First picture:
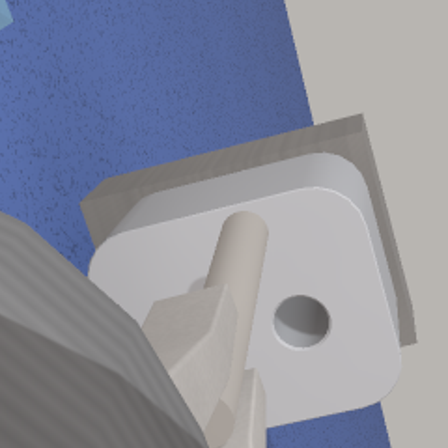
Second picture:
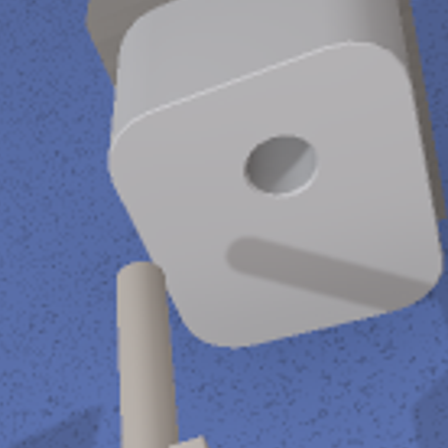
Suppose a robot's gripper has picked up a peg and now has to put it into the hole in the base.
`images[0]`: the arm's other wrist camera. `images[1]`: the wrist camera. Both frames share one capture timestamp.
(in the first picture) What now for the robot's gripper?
Tilt the peg's rear end 3.1 deg left and 4.7 deg to the near side, pivoting on its tip. Move the peg 15 mm right and 21 mm to the far side. Then slide it straight in.
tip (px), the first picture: x=244, y=232
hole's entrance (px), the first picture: x=301, y=323
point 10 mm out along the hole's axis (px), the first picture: x=297, y=344
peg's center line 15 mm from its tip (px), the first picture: x=236, y=268
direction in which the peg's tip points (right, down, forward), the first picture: [0.02, -0.37, 0.93]
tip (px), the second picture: x=140, y=280
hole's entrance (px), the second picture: x=281, y=168
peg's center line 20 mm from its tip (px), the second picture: x=145, y=365
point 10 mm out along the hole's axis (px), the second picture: x=283, y=208
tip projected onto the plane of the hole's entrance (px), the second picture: x=144, y=223
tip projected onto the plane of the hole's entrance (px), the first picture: x=254, y=210

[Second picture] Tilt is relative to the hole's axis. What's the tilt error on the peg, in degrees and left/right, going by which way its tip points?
5.2° left

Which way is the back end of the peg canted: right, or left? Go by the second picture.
It's canted right.
